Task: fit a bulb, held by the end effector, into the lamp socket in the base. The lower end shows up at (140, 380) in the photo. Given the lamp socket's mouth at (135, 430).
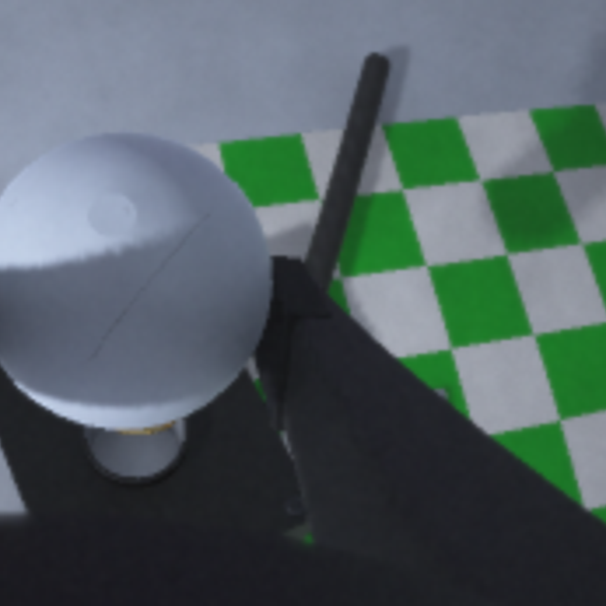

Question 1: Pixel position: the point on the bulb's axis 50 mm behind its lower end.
(125, 294)
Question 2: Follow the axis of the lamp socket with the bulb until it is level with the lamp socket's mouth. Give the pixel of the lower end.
(138, 461)
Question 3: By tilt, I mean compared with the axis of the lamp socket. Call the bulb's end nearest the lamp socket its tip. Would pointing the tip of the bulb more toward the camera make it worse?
No
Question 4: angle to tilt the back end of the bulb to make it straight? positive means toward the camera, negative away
-5°
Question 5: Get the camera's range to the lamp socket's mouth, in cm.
27.6 cm
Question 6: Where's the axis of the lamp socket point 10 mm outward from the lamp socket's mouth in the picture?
(135, 418)
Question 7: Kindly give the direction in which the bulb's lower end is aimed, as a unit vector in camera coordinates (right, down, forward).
[0.11, 0.41, 0.90]
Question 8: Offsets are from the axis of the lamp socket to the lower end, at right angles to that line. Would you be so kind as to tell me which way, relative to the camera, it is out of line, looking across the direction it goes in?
Toward the camera
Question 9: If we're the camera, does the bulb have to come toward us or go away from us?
away from us
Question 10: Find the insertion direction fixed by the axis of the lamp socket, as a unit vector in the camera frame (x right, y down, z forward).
[0.05, 0.49, 0.87]
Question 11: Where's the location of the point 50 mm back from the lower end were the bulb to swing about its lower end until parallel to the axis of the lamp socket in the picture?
(142, 272)
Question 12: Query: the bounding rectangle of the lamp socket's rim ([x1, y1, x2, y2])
[86, 384, 184, 477]
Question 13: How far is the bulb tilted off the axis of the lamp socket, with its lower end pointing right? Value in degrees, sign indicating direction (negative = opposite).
3
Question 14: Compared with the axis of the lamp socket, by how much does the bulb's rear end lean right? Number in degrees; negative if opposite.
-3
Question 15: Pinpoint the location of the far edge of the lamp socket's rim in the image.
(135, 384)
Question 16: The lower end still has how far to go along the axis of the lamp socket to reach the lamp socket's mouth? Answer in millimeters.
Can't tell exactly at this size: roughly 40 to 69 mm. A closer look would settle it.
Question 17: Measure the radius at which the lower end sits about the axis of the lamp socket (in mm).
9.0 mm
